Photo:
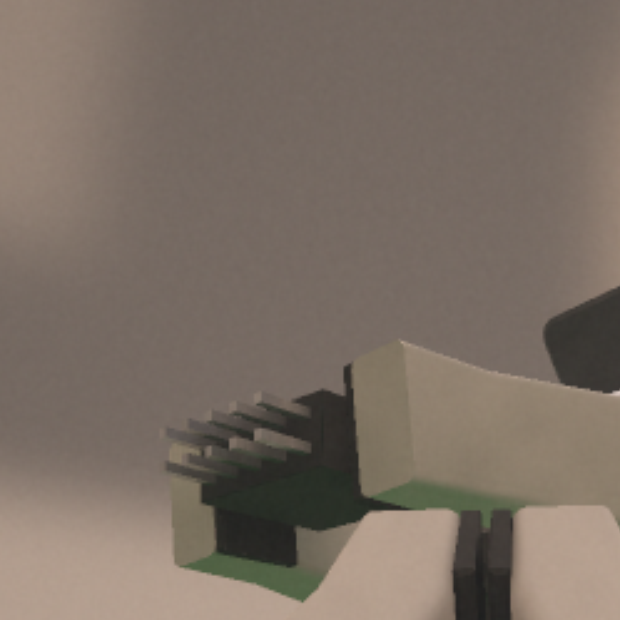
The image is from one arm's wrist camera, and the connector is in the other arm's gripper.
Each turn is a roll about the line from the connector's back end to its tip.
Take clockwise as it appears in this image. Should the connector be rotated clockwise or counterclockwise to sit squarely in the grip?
counterclockwise
